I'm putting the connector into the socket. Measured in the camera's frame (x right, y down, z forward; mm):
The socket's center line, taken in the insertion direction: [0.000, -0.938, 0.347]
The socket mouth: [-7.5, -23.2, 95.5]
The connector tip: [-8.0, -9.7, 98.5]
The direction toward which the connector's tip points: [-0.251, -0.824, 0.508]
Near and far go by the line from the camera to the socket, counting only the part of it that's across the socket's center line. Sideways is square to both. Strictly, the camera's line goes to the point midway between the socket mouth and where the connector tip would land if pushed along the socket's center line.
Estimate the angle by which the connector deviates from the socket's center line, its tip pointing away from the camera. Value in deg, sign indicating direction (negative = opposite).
13

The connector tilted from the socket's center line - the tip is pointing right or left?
Left

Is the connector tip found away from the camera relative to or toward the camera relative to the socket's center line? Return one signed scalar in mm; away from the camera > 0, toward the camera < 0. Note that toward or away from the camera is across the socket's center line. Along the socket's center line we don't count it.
7.6

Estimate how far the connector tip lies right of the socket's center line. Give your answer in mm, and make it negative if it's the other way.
0.2
